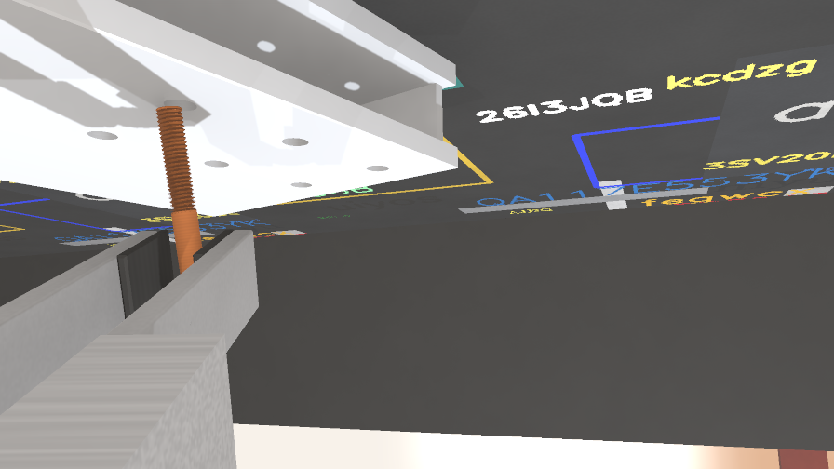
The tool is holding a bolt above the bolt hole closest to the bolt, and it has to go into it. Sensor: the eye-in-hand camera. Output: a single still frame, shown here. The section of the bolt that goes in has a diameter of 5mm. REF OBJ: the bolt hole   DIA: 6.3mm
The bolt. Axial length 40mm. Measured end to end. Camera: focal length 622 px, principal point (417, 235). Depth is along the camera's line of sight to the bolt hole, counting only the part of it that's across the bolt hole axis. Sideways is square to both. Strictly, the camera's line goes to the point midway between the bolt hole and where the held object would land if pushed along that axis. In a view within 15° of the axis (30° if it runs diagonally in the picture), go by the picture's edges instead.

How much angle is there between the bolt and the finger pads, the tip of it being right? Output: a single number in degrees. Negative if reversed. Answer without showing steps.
-7.1
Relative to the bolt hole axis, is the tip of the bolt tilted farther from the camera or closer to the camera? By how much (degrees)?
7.4° closer
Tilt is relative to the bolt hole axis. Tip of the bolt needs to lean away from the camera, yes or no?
Yes
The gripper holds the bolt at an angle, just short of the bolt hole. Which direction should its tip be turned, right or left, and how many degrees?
Right, 10.6 degrees
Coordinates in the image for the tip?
(168, 108)
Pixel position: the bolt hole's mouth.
(180, 105)
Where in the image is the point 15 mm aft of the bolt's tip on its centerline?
(179, 183)
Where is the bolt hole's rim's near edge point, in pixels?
(180, 99)
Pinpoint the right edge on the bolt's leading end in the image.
(181, 107)
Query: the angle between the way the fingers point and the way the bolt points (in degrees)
77.9
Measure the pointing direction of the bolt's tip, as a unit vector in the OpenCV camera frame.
[-0.14, -0.99, -0.03]
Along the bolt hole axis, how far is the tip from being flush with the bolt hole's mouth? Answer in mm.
0.7 mm
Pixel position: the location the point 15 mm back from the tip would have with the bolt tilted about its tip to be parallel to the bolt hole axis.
(164, 182)
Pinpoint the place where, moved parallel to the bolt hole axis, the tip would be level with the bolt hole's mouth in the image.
(168, 105)
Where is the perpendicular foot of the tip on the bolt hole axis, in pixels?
(180, 108)
